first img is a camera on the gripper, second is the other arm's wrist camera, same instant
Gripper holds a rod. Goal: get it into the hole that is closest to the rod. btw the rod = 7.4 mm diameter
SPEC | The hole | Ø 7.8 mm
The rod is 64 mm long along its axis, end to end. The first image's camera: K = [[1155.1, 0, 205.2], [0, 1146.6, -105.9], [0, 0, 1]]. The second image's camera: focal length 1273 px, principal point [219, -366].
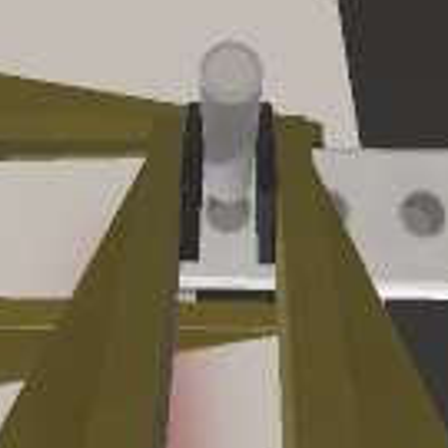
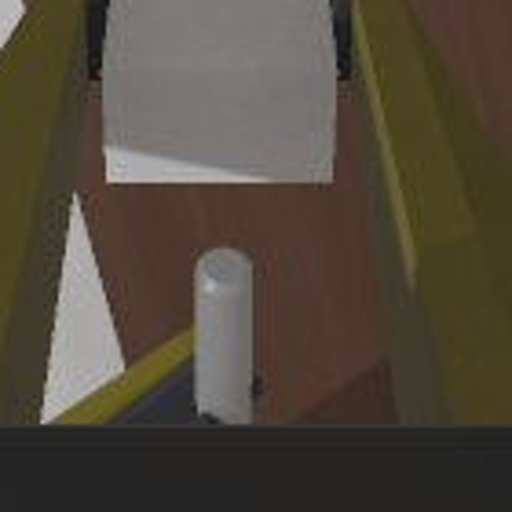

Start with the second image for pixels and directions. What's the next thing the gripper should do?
It's lined up and straight, so push it straight in.
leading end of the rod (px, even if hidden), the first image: [229, 181]
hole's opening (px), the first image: [228, 208]
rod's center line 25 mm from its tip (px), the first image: [229, 146]
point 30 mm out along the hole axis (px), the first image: [228, 175]
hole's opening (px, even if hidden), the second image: [224, 110]
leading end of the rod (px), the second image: [224, 265]
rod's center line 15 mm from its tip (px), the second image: [223, 347]
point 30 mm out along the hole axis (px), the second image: [224, 290]
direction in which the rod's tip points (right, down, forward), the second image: [0.00, -0.92, -0.39]
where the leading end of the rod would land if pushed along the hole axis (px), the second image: [224, 109]
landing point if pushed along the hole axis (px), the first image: [228, 208]
